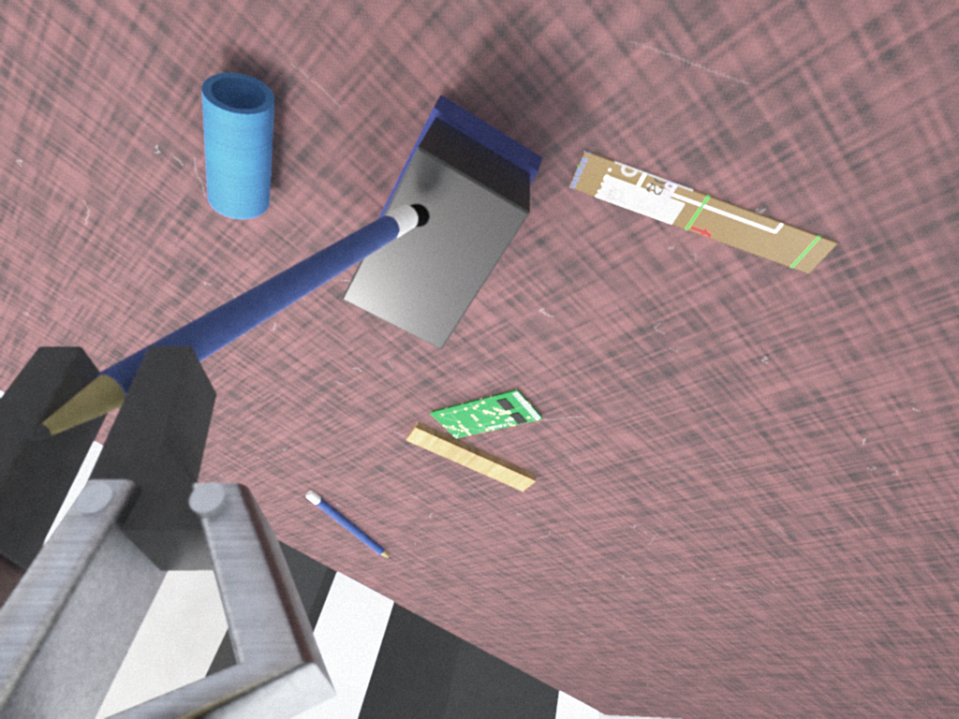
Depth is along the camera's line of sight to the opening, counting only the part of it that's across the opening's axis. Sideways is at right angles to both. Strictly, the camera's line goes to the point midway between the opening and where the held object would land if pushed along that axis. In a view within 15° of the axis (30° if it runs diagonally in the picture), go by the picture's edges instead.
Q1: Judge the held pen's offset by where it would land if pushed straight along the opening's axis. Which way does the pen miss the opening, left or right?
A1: left
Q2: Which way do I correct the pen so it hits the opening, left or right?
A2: right
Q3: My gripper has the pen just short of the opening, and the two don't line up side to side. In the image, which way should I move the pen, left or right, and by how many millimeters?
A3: Right, 2 mm
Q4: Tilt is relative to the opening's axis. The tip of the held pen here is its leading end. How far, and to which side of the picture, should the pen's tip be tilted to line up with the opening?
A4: 17.8° to the left
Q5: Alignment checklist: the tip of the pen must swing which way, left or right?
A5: left
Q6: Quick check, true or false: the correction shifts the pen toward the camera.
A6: False
